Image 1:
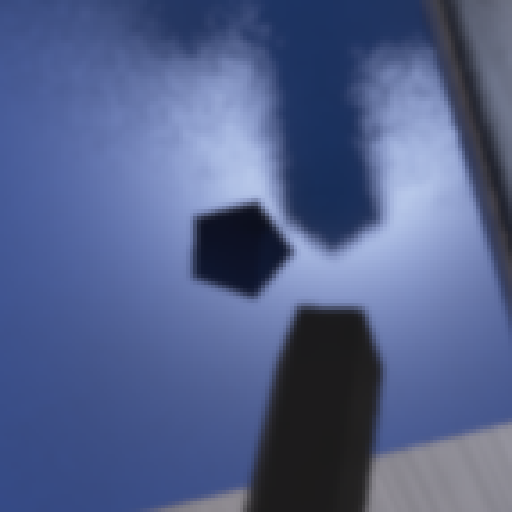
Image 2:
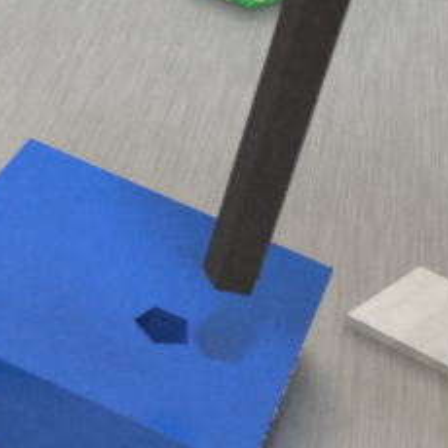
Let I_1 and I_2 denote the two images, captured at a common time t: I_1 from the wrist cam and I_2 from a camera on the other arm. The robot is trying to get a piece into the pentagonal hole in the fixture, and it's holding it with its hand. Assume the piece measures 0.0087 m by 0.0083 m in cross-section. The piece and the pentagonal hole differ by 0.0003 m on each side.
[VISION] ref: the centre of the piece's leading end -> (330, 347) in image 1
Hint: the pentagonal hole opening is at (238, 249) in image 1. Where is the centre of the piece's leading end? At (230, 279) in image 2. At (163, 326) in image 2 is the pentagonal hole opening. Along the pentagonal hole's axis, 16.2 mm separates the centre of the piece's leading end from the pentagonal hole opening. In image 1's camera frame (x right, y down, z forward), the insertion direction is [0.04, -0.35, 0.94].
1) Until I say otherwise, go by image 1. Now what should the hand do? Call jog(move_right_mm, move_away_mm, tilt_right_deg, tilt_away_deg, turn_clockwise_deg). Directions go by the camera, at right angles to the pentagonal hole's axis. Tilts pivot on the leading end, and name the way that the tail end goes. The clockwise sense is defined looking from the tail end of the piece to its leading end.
jog(-8.2, -1.1, 3, 1, -17)
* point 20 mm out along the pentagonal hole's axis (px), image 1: (227, 348)
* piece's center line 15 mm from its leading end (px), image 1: (316, 431)
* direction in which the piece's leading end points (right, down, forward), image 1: [0.10, -0.34, 0.94]
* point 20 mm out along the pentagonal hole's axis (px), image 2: (200, 227)
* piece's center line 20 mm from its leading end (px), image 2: (266, 165)
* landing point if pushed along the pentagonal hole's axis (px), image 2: (199, 359)
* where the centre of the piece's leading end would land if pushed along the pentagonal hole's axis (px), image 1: (332, 267)
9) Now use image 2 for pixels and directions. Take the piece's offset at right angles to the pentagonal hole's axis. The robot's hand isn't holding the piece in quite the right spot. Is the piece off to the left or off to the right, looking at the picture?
It's off to the right.
